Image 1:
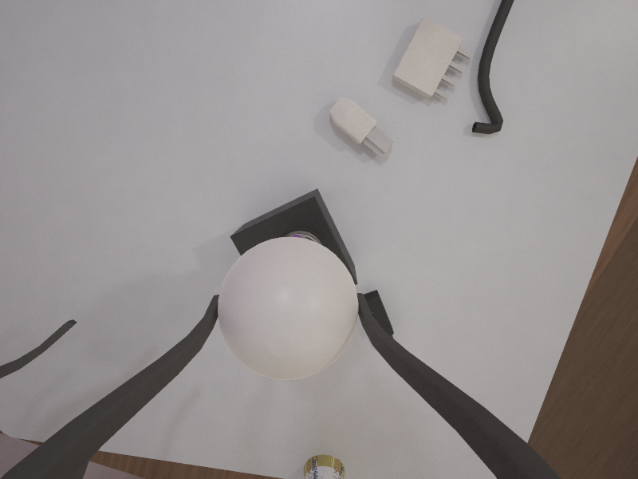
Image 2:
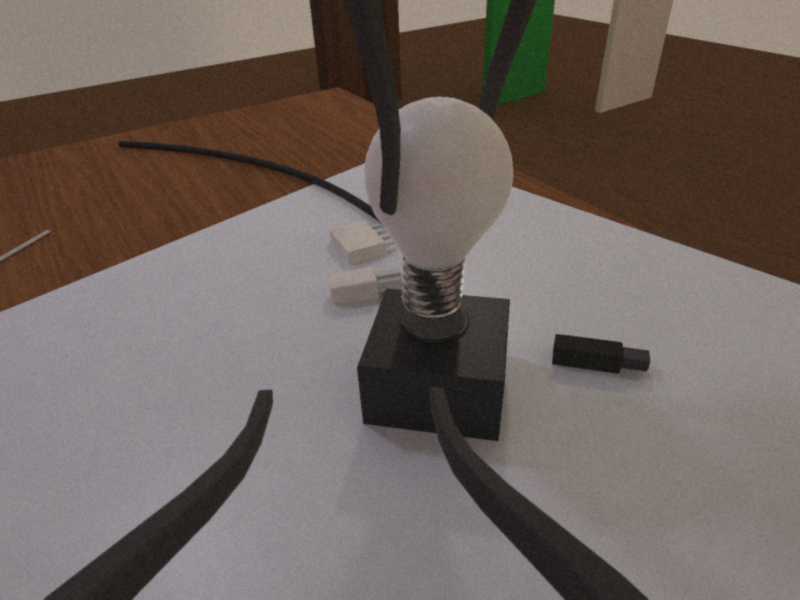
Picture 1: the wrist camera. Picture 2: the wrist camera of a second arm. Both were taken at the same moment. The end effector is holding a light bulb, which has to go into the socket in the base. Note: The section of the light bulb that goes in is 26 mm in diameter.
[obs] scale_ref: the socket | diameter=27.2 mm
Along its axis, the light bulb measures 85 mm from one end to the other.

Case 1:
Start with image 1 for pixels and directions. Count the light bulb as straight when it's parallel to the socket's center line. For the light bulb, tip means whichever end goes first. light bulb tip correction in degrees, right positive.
1.8

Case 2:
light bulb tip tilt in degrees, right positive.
-1.8

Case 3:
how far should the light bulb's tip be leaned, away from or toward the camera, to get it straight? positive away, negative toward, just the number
+1.6°

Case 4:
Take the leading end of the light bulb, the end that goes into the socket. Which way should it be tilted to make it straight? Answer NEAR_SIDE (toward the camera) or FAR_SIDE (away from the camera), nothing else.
FAR_SIDE

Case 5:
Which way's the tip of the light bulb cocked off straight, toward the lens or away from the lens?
Toward

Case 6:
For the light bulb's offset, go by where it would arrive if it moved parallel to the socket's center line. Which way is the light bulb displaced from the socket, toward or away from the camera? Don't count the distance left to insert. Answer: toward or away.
toward

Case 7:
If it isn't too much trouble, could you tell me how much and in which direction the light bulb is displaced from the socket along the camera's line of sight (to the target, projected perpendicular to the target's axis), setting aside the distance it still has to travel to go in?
2.0 mm toward the camera

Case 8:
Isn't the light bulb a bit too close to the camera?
Yes
